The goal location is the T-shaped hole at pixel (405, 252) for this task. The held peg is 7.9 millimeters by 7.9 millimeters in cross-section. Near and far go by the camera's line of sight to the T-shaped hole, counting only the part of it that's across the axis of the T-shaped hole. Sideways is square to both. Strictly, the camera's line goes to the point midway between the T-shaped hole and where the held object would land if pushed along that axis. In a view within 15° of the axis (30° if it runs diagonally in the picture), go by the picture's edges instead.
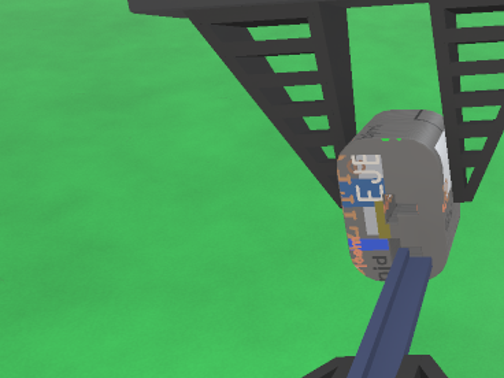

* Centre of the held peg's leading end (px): (416, 261)
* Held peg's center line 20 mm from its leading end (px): (401, 306)
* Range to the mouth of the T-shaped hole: 16.4 cm
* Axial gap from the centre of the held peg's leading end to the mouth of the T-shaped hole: 7.6 mm
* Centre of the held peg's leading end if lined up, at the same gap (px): (399, 267)
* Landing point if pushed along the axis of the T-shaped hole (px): (421, 247)
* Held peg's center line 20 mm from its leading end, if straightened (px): (398, 306)

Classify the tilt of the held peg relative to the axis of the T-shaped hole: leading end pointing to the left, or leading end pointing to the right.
Left

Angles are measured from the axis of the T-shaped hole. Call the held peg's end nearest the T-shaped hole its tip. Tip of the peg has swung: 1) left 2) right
1

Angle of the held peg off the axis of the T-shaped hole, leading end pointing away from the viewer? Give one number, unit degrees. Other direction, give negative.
1

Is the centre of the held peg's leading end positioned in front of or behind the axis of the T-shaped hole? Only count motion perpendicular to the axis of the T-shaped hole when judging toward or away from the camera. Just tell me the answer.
In front

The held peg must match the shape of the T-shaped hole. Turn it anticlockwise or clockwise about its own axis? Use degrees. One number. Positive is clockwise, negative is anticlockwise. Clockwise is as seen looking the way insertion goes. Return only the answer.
0
